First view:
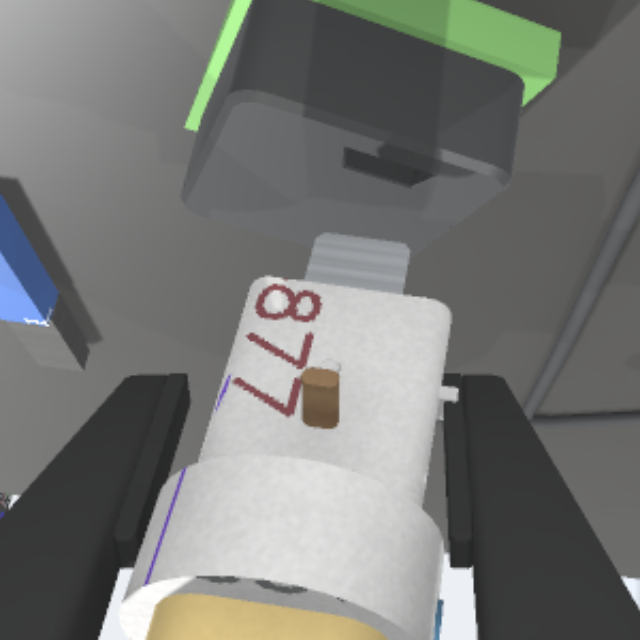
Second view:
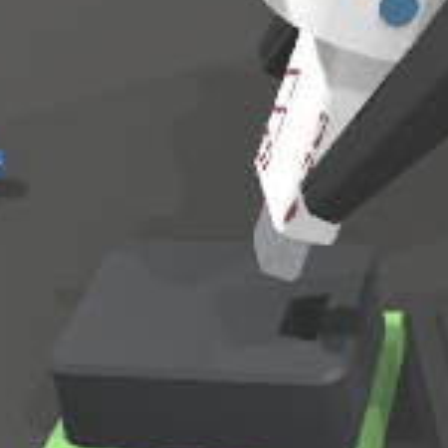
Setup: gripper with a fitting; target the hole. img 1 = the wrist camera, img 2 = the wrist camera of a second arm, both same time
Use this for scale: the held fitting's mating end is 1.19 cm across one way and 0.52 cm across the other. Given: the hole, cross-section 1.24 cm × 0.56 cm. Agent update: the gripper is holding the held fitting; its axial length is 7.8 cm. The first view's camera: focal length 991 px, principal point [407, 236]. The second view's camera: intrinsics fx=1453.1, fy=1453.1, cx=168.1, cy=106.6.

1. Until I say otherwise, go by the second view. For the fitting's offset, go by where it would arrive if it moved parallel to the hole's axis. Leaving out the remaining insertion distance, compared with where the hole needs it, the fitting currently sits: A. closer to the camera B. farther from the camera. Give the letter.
B

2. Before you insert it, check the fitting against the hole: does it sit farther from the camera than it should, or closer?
Farther

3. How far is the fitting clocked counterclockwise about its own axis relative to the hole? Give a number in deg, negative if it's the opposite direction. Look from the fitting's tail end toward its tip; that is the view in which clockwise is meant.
21

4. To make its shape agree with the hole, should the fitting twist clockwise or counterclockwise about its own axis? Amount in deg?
clockwise, 21°

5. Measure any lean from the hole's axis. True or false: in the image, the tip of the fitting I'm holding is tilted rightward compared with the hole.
False

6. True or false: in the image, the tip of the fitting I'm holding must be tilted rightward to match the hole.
True

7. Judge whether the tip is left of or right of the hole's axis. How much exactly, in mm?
left, 3.6 mm

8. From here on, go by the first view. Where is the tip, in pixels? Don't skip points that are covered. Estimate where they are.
[364, 249]

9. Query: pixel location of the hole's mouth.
[385, 170]

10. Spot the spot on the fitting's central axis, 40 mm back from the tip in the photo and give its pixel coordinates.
[299, 537]

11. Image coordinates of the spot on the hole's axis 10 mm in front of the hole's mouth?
[371, 242]

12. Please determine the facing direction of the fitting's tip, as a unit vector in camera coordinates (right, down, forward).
[0.13, -0.70, 0.70]

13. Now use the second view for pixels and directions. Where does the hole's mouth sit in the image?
[304, 316]

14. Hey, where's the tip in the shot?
[272, 260]

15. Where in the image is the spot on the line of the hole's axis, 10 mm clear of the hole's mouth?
[296, 259]

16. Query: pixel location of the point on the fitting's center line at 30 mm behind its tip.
[335, 79]

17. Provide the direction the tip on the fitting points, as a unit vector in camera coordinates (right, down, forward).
[-0.27, 0.88, 0.39]

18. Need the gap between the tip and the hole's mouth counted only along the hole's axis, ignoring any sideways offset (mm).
9.8 mm

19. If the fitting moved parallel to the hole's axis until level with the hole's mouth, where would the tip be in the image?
[279, 316]

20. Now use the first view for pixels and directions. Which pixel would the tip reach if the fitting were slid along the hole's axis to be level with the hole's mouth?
[377, 180]
